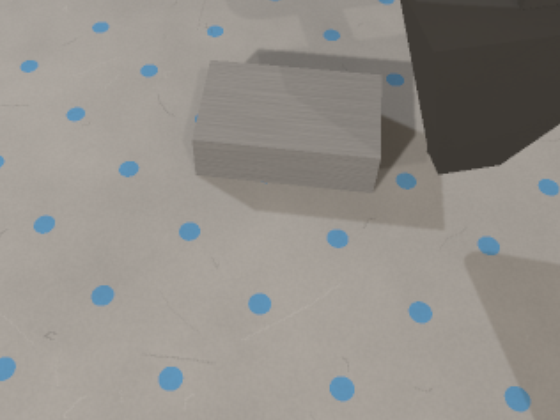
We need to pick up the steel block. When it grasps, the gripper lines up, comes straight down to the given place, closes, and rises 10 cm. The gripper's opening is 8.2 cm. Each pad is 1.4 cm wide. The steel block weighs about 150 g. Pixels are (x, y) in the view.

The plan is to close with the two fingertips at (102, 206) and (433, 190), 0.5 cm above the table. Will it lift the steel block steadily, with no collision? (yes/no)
no
